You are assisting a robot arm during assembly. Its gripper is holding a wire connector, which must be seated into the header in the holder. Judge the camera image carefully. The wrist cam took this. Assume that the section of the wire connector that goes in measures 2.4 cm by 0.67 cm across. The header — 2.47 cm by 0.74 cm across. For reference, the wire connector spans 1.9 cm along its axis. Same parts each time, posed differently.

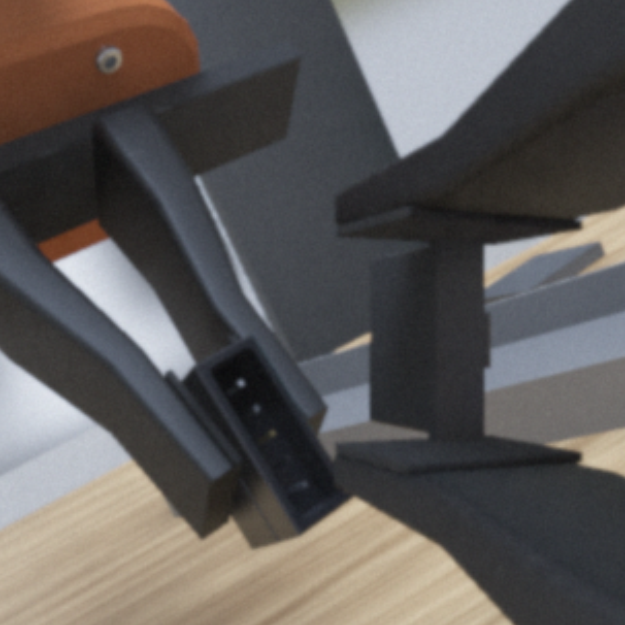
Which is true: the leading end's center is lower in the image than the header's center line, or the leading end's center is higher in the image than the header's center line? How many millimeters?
14.1 mm higher

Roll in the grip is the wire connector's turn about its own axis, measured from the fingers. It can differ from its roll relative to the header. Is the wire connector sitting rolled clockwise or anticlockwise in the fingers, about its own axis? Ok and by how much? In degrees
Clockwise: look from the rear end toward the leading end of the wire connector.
0 deg

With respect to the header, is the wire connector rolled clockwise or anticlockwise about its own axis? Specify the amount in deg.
28 deg clockwise
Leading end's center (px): (389, 339)
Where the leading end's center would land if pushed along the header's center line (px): (378, 347)

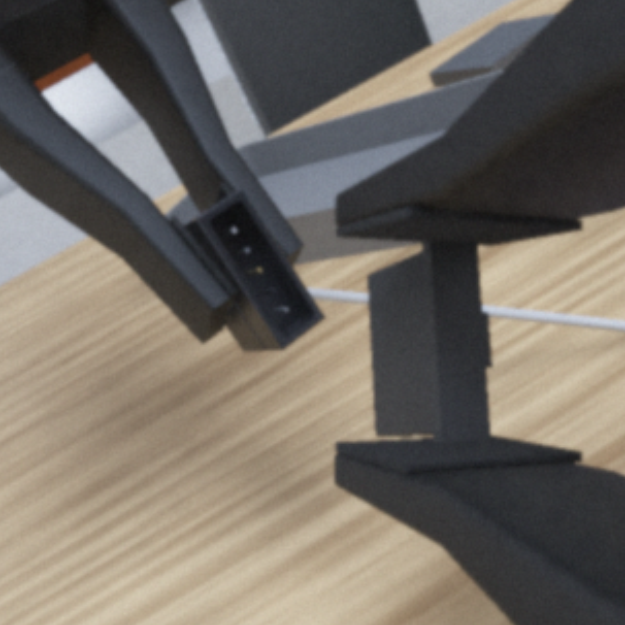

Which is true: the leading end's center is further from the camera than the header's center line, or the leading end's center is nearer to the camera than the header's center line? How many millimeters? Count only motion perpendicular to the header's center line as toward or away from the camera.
7.5 mm further

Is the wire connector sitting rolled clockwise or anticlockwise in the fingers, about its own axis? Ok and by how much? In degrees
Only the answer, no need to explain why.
0 deg

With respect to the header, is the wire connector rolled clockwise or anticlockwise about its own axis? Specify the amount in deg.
35 deg clockwise
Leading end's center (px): (390, 354)
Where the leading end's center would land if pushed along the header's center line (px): (315, 355)

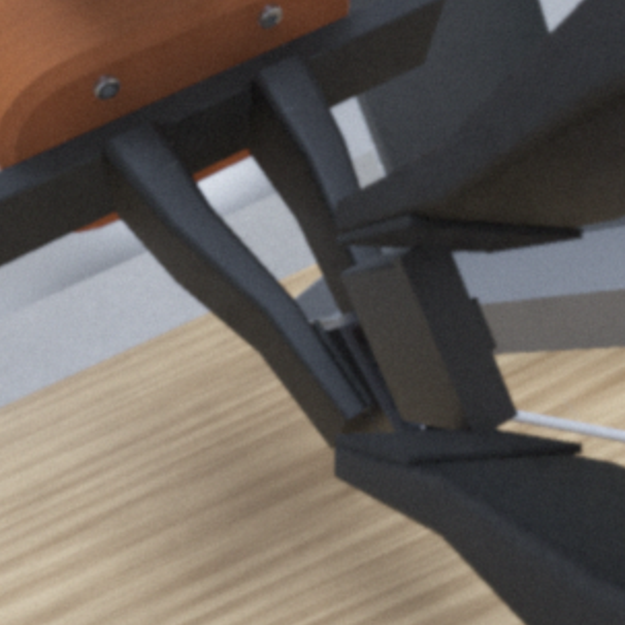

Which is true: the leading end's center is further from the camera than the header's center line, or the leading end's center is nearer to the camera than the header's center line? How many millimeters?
7.6 mm nearer

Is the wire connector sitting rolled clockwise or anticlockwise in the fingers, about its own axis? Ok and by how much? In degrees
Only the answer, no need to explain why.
26 deg anticlockwise

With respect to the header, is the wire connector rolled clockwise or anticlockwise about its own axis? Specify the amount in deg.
2 deg clockwise
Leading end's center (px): (389, 338)
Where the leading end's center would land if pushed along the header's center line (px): (354, 345)

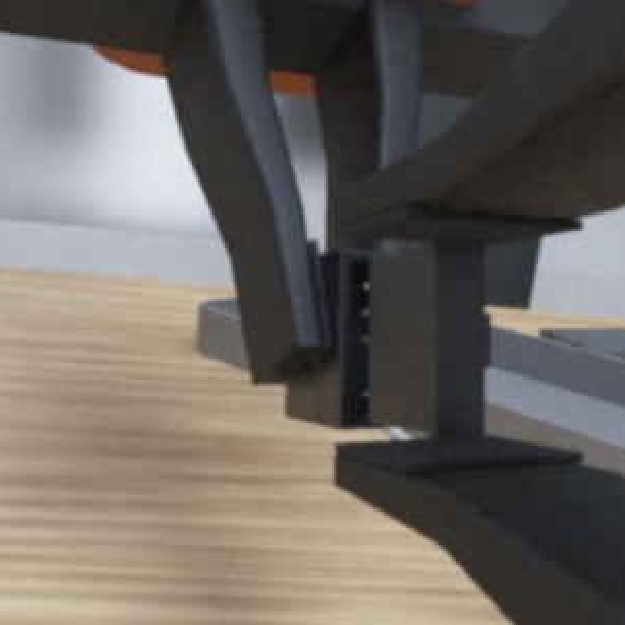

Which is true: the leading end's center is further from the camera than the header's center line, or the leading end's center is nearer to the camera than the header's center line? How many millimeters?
0.0 mm

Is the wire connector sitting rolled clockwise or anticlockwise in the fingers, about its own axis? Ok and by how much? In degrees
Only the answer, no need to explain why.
0 deg

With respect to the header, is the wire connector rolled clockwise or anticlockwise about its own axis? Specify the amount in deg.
0 deg
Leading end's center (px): (389, 339)
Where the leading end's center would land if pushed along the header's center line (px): (370, 339)

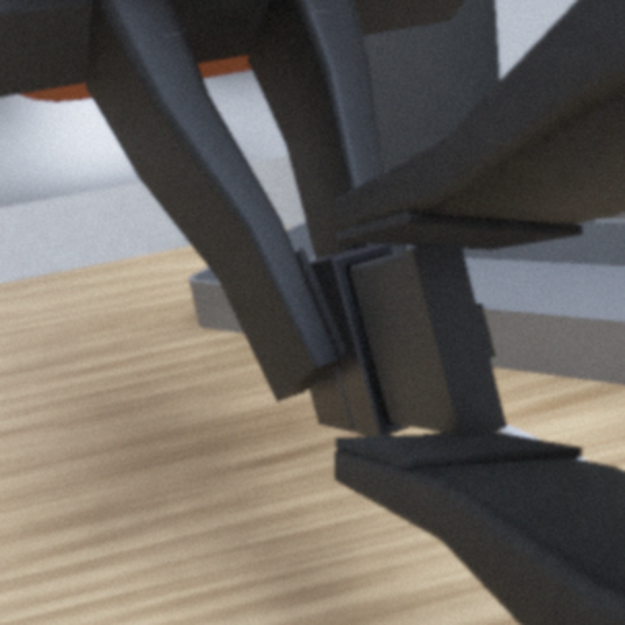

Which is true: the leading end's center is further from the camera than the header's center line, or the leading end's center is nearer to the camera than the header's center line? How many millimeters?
0.2 mm further

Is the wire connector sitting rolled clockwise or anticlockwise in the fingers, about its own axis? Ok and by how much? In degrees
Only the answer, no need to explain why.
17 deg anticlockwise

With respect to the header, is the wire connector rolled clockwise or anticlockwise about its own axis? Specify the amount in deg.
0 deg
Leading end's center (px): (389, 340)
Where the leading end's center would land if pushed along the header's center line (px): (388, 340)

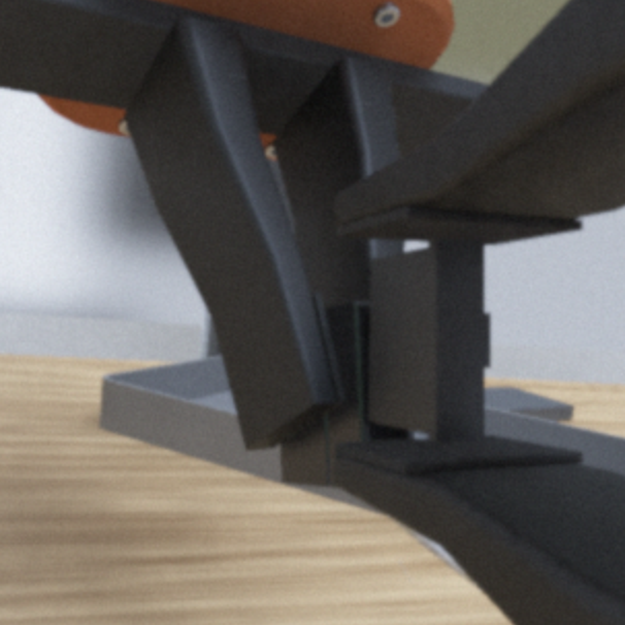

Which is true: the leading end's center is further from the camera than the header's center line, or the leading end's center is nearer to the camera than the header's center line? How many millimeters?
0.0 mm

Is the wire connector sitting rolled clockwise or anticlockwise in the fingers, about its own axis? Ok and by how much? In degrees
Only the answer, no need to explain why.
0 deg

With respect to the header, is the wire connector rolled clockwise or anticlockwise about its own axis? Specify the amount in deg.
0 deg
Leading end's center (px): (389, 339)
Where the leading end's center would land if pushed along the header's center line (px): (381, 340)

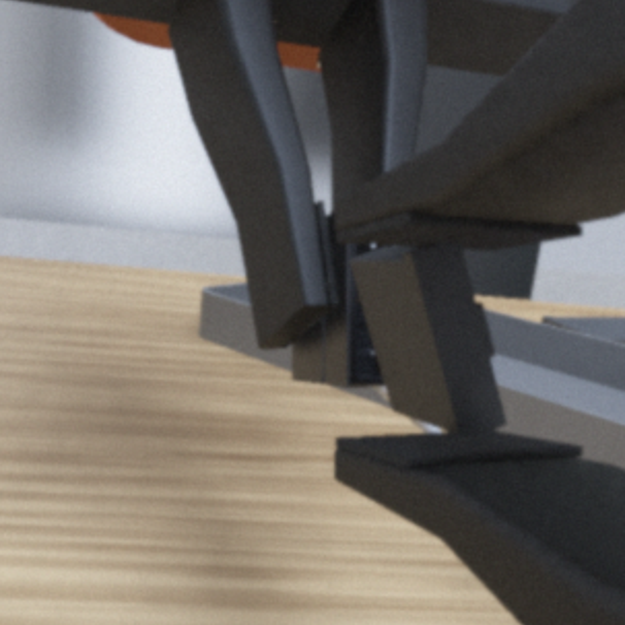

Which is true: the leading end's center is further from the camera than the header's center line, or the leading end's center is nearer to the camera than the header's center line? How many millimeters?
1.6 mm nearer

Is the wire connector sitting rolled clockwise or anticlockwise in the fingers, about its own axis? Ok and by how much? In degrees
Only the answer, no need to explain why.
20 deg anticlockwise

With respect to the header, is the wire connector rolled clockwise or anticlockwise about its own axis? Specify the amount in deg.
20 deg anticlockwise
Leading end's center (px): (390, 330)
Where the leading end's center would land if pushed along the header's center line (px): (370, 330)

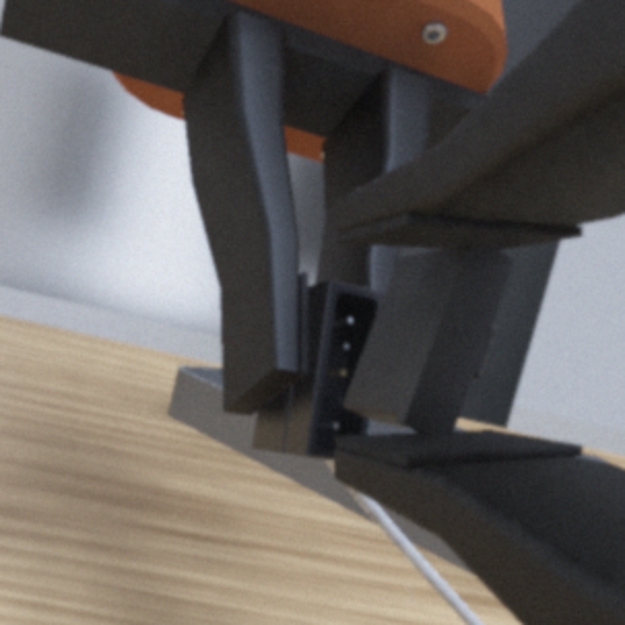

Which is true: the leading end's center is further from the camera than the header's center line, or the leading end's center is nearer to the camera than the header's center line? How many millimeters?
2.8 mm further

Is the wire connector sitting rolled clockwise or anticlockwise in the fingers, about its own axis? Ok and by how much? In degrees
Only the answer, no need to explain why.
23 deg clockwise

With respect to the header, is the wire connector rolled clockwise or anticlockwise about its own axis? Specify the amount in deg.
13 deg clockwise
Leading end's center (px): (389, 338)
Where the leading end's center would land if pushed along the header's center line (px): (360, 342)
